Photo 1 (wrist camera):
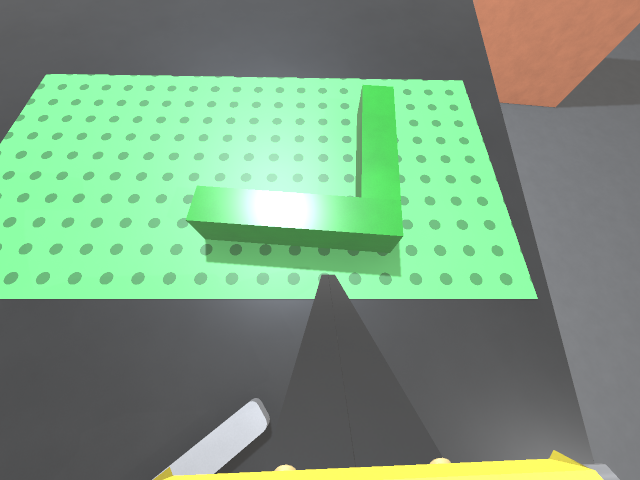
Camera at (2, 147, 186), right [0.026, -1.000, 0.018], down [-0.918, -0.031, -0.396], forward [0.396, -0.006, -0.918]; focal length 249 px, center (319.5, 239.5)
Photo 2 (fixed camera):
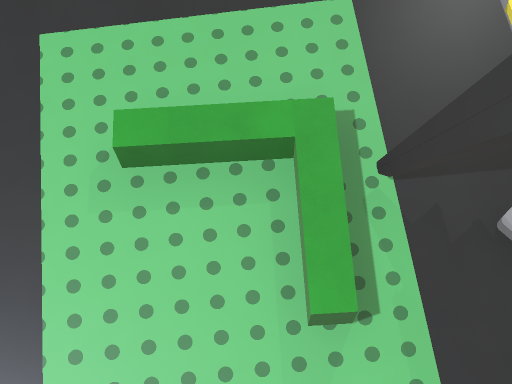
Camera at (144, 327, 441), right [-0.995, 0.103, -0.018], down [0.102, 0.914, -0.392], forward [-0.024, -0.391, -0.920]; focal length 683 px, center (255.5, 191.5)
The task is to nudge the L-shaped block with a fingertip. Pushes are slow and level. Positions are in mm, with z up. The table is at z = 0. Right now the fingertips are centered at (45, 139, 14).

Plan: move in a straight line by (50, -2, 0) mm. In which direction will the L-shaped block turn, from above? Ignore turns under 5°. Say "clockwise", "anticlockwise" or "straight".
straight

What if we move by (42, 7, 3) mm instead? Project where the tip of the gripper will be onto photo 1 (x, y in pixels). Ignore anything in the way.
(319, 224)

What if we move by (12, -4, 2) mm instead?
(334, 262)

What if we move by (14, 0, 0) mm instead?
(328, 260)

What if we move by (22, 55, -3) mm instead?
(254, 250)
